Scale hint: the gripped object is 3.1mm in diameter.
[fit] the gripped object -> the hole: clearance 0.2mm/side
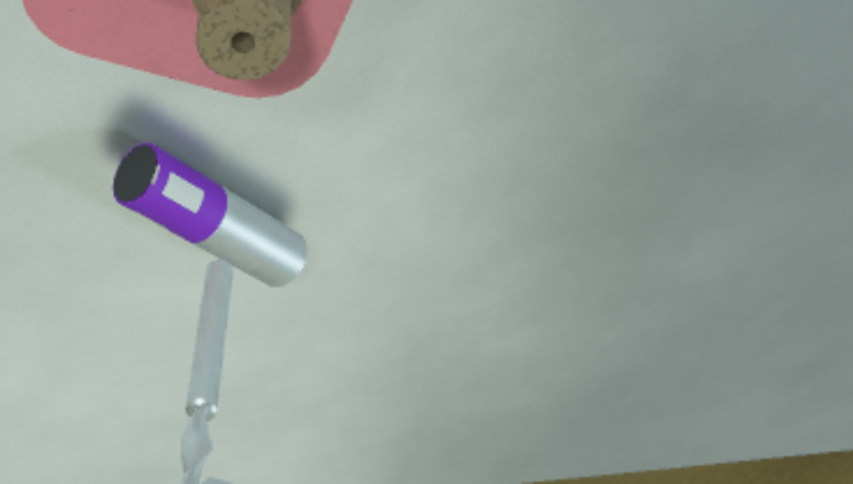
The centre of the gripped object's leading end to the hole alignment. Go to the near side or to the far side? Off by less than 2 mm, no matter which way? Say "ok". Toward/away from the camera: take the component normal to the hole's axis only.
ok
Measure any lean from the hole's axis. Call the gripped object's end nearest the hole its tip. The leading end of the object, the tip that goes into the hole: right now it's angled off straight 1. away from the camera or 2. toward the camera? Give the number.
1
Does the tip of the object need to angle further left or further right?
Further left
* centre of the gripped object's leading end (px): (219, 268)
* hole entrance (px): (242, 42)
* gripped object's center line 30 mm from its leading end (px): (194, 459)
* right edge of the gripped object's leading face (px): (233, 269)
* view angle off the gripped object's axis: 38°
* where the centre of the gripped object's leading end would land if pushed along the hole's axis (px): (236, 44)
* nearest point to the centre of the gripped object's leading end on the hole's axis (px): (227, 267)
